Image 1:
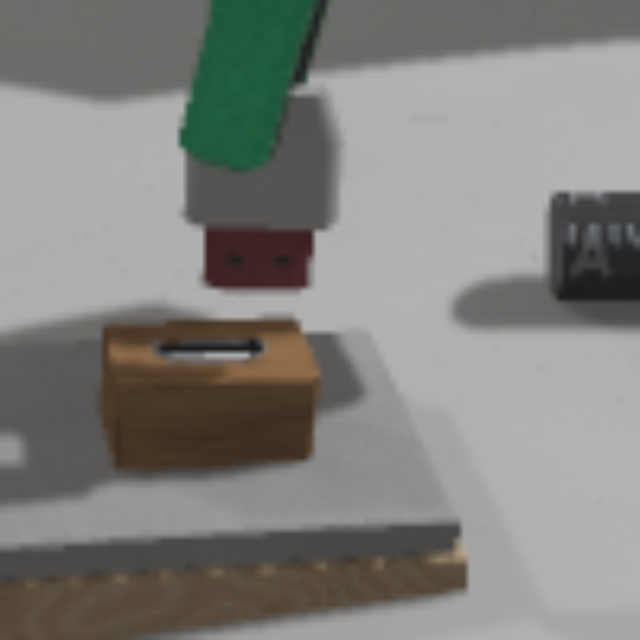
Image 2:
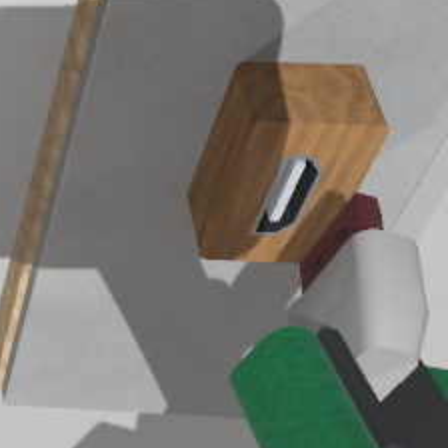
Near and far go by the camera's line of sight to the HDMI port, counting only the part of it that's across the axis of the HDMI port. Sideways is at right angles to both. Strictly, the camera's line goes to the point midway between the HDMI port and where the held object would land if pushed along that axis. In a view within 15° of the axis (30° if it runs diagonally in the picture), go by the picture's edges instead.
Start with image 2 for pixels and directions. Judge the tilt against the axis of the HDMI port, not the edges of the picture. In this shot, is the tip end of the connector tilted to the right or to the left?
It's tilted to the right.
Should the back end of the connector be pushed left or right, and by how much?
Right, 7°
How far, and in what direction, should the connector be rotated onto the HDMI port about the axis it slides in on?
9 degrees counterclockwise
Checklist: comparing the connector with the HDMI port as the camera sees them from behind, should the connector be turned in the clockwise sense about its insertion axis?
No
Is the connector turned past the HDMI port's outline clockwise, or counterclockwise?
clockwise
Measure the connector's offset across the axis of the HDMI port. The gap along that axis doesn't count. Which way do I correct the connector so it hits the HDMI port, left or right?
left
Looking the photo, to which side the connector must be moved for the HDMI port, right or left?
Left
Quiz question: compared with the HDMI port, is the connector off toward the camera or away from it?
Toward it
